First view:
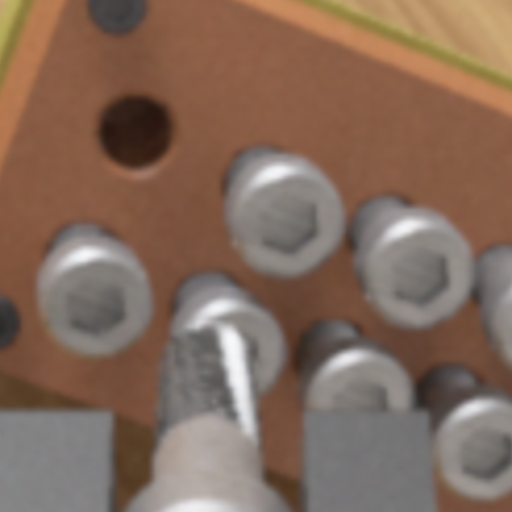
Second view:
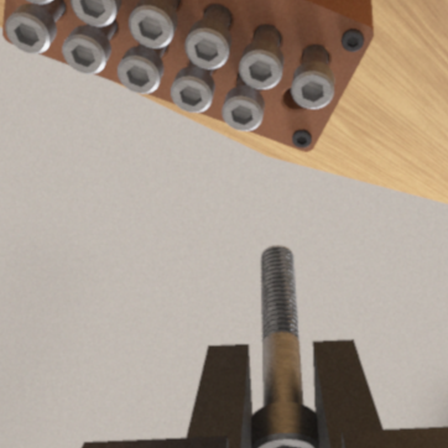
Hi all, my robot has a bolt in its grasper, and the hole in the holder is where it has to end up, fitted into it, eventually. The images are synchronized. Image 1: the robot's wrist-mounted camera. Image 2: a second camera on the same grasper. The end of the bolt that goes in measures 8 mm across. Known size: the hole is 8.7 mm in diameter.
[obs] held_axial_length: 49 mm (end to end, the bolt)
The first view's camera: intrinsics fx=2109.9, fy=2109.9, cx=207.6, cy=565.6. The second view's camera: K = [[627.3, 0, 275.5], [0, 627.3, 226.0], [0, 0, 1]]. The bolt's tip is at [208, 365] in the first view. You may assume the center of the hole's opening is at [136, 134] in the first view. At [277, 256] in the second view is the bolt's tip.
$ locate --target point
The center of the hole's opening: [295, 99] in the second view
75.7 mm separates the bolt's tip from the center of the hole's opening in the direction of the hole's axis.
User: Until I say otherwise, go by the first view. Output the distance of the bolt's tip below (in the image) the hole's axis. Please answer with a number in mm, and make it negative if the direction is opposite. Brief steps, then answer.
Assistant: Tip at [208, 365], hole at [136, 134]
Gap along the axis ≈ 75.7 mm
Pushed straight in, it lands at [133, 172]
Its miss has a component of 38.3 px toward the bottom of the picture
Scale that way ≈ 8.65 px/mm
Offset = 38.3 / 8.65 = 4.4 mm
So: +4.4
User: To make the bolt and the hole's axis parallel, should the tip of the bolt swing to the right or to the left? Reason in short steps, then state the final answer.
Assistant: Tip at [208, 365]
30 mm back along its center line: [208, 491]
If it were straight, that would be at [257, 491]
The difference has a component of 48.9 px to the left
At about 14.22 px/mm, that's 48.9 / 14.22 = 3.4 mm
Its rear end leans asin(3.4 / 30) = 7° that way, so its tip points to the right
So: Left
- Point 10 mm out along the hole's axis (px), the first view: [144, 151]
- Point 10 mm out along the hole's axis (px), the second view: [293, 116]
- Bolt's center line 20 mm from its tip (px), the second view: [280, 324]
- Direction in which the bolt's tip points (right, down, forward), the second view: [-0.03, -0.69, 0.73]
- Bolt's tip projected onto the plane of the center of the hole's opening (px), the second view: [296, 87]
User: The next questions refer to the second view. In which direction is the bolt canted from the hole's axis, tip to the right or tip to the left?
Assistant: Left
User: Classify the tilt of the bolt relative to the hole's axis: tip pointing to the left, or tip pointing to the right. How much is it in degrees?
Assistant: 7° left
